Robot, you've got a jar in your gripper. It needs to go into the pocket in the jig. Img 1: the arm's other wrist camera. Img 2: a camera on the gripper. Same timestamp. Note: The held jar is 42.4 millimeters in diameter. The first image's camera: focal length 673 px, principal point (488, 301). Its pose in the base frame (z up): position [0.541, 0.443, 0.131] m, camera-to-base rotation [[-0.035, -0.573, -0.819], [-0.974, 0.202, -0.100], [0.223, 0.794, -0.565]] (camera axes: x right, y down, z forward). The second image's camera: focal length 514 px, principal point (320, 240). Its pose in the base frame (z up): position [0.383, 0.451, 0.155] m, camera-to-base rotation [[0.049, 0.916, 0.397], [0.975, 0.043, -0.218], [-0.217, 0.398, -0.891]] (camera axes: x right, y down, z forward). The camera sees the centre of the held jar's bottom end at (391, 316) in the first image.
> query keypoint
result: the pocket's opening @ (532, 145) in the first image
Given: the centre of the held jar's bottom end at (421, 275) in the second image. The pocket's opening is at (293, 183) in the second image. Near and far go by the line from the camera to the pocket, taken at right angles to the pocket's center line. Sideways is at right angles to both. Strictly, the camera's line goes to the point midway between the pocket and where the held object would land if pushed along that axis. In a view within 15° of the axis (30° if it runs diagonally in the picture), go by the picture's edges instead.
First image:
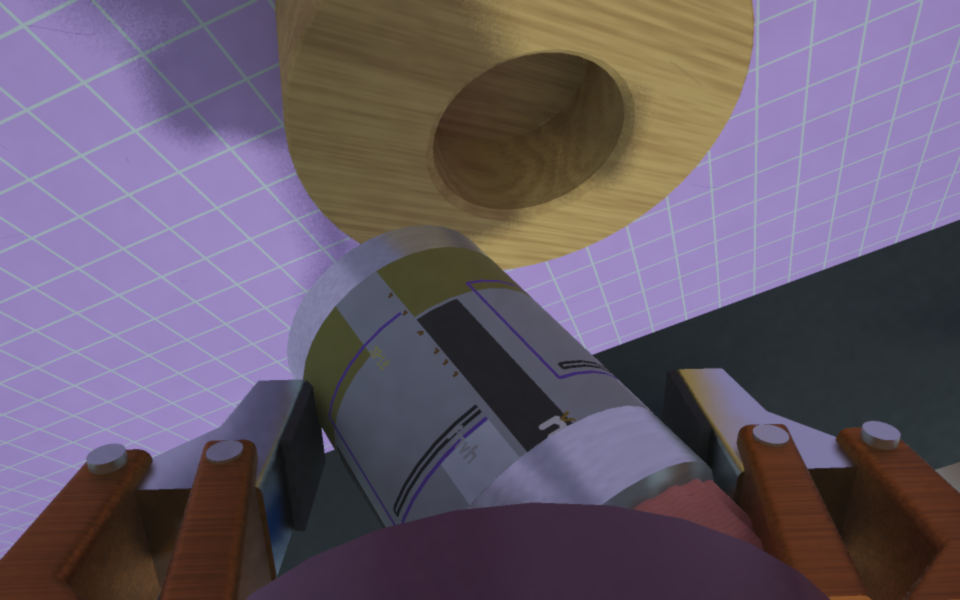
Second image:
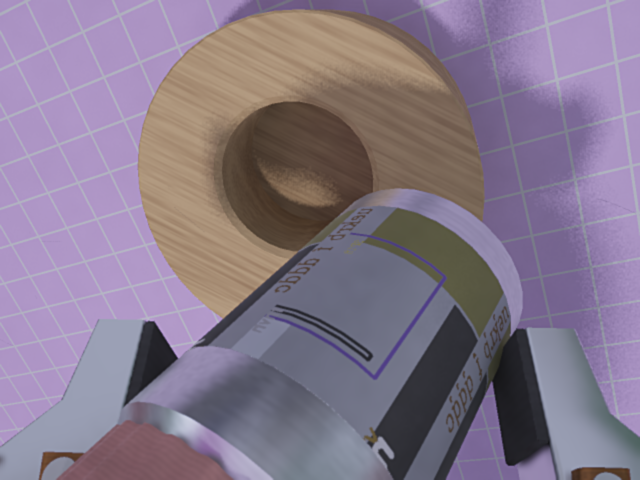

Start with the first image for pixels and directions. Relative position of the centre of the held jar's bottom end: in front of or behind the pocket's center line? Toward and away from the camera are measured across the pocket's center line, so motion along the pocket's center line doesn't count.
in front
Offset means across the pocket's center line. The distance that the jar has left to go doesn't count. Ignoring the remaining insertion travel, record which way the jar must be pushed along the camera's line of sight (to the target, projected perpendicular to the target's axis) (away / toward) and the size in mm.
Away, 11 mm
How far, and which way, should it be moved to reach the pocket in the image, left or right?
39 mm right
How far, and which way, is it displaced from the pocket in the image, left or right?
39 mm left
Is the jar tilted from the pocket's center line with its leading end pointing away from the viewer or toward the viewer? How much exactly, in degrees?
away, 7 deg
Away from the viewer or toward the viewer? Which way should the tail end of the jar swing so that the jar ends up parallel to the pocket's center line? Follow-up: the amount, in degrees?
away, 7 deg
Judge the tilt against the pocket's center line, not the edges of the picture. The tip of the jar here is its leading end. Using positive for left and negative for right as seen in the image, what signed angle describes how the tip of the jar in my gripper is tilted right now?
22°
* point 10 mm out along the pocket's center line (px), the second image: (284, 193)
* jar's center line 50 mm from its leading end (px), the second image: (281, 459)
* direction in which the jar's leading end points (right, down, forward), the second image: [0.54, -0.49, 0.68]
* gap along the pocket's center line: 45 mm
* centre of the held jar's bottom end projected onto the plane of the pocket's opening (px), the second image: (428, 204)
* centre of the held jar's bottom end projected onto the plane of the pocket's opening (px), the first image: (363, 158)
